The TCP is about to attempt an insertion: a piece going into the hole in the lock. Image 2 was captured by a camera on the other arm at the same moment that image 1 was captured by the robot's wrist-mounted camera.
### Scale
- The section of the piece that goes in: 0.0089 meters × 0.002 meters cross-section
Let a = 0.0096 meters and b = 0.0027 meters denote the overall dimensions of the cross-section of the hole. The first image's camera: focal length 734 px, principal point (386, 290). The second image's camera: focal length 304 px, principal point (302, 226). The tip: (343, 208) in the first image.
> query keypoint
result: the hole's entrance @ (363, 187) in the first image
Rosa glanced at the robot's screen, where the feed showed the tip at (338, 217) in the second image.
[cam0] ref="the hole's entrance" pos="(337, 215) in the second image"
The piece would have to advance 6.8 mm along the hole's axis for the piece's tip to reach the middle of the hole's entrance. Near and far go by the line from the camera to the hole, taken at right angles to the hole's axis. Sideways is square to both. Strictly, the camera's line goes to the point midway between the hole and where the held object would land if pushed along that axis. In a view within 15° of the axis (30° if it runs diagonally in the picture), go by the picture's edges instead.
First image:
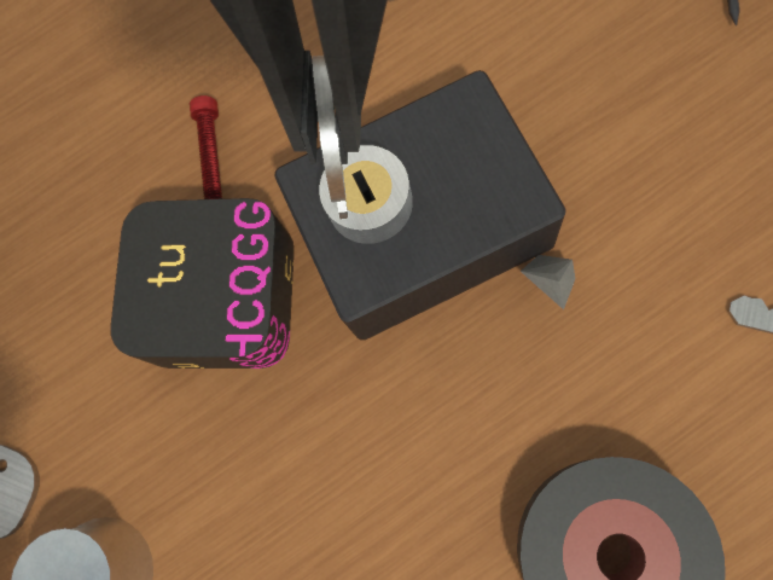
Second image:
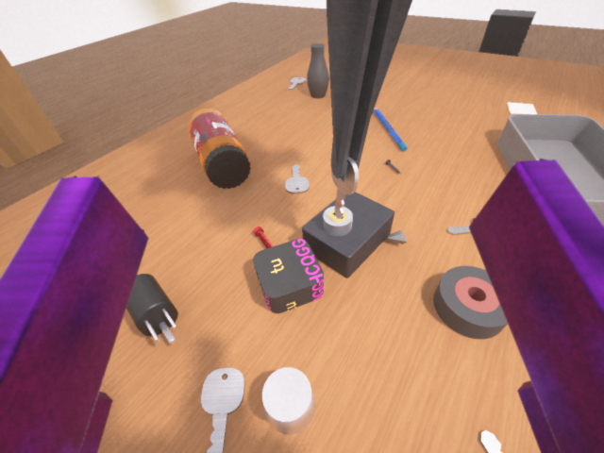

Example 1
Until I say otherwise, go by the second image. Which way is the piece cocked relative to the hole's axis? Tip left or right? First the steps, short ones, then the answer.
Tip at (338, 217)
30 mm back along its center line: (342, 184)
If it were straight, that would be at (339, 187)
The difference has a component of 3.0 px right
At about 1.42 px/mm, that's 3.0 / 1.42 = 2.1 mm
Its tail end leans asin(2.1 / 30) = 4° that way, so its tip points left
Final answer: Left
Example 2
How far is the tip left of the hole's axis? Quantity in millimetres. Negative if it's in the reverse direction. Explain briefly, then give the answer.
Tip at (338, 217), hole at (337, 215)
Gap along the axis ≈ 6.8 mm
Pushed straight in, it lands at (338, 223)
Its miss has a component of 0.5 px right
Scale that way ≈ 1.26 px/mm
Offset = 0.5 / 1.26 = 0.4 mm
Final answer: -0.4
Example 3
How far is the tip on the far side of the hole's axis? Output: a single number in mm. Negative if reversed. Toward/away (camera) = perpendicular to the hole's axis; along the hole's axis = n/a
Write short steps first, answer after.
The second image: tip at (338, 217), hole at (337, 215)
The first image: tip at (343, 208), hole at (363, 187)
Let g be the gap along the axis, d the offset away from the second image's camera, and s the offset to the right in the second image
s ≈ 0.4 mm
In the second image it looks -1.5 mm out along the axis: 0.72 g + 0.69 d = -1.5
In the first image it looks -6.8 mm across the axis (right is positive): 0.76 d + 0.65 s = -6.8
Solving: g = 6.8 mm, d = -9.3 mm
Final answer: -9.3
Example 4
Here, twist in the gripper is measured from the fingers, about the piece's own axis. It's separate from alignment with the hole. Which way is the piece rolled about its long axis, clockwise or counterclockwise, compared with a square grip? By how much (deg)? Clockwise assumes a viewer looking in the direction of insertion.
Counterclockwise, 8°
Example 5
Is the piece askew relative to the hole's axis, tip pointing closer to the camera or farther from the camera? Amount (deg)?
Closer, 6°
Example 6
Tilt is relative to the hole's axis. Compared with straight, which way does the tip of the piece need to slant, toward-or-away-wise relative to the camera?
Away from the camera
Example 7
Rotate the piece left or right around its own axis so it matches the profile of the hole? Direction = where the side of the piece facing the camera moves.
Right
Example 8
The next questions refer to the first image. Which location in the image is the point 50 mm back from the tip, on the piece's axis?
(324, 101)
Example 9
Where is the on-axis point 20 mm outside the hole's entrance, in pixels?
(351, 154)
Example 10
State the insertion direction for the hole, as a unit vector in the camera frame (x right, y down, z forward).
[0.12, 0.25, 0.96]
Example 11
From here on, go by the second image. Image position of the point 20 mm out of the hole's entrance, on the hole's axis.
(338, 196)
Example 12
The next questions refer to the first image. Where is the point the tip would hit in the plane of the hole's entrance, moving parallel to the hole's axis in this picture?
(347, 217)
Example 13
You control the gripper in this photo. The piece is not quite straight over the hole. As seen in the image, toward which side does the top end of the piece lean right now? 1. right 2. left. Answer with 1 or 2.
1
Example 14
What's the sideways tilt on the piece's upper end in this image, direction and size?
Right, 7°
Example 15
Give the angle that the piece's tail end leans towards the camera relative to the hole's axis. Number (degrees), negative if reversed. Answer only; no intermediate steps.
0
